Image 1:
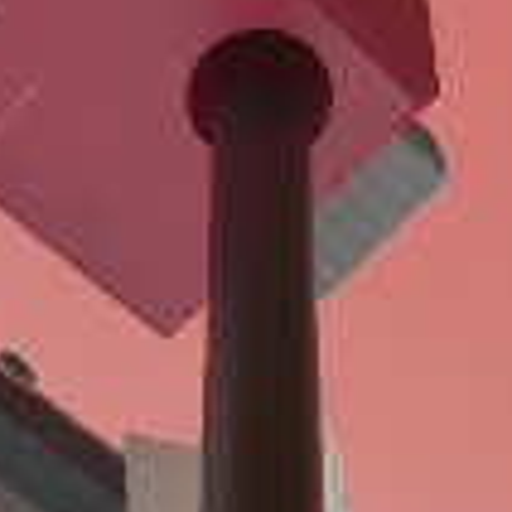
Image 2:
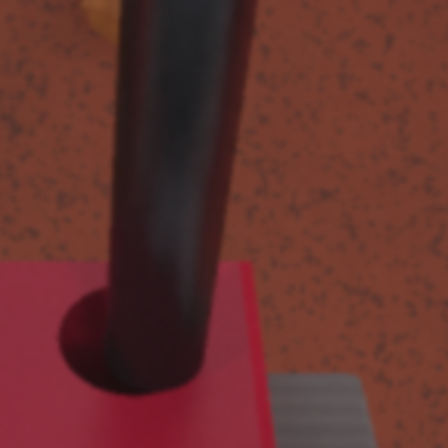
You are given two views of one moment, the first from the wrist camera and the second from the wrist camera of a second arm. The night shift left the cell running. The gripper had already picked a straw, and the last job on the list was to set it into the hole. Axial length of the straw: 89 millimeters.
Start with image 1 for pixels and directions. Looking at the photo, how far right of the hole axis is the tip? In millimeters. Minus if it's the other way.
0.1
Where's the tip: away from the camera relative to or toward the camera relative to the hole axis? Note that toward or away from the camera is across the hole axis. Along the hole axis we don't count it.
Away
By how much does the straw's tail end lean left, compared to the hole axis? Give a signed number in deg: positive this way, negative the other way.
0
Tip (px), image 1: (261, 127)
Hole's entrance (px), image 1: (259, 99)
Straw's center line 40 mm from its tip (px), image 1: (261, 438)
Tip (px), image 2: (154, 352)
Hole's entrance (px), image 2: (131, 338)
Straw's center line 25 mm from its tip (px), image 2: (179, 95)
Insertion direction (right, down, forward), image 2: [0.00, 0.59, 0.81]
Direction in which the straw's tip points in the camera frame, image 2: [0.00, 0.59, 0.81]
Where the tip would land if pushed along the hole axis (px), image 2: (154, 353)
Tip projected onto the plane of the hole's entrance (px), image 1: (261, 126)
